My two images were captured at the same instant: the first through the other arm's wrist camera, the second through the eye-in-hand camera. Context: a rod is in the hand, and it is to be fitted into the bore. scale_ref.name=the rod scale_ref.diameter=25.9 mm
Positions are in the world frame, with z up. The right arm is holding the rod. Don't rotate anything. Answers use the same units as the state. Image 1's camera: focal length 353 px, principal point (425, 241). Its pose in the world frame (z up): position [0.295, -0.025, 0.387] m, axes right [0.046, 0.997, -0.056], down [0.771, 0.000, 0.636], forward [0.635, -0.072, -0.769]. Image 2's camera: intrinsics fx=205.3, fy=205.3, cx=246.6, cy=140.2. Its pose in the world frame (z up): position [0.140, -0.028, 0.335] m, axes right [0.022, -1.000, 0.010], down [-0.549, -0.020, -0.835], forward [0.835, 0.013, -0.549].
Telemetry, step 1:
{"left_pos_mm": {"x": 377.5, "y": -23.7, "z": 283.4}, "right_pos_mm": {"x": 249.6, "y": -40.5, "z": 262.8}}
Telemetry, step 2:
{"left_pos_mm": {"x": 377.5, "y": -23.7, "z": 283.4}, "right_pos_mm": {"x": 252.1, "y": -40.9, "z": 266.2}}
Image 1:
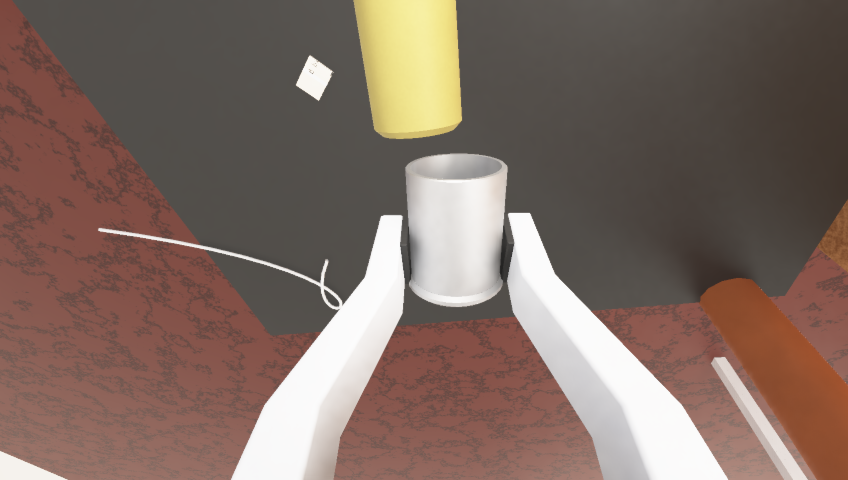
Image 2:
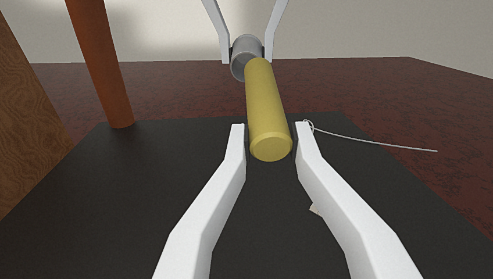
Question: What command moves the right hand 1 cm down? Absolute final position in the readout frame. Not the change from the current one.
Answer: {"x": 252.1, "y": -40.9, "z": 256.2}
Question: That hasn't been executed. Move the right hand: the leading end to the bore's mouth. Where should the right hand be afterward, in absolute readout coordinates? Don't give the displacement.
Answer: {"x": 264.4, "y": -29.8, "z": 264.7}
